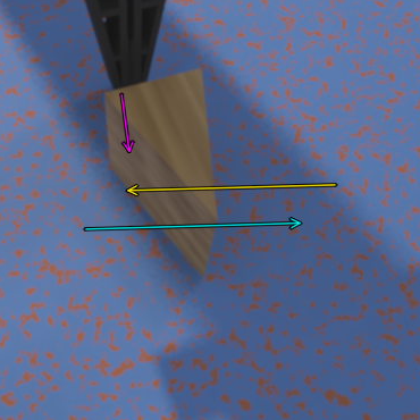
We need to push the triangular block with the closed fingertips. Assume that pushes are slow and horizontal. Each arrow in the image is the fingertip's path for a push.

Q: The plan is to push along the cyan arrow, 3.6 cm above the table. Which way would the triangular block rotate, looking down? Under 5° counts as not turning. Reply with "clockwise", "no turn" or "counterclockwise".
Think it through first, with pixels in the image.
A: The push goes from (85, 229) to (299, 223).
In the image, it goes mostly right.
The center of mass is at (169, 161). Projected to the push's height, it's at (171, 137).
The push's line passes below the center of mass.
Pushing right, below the center of mass, turns it counterclockwise.
Answer: counterclockwise
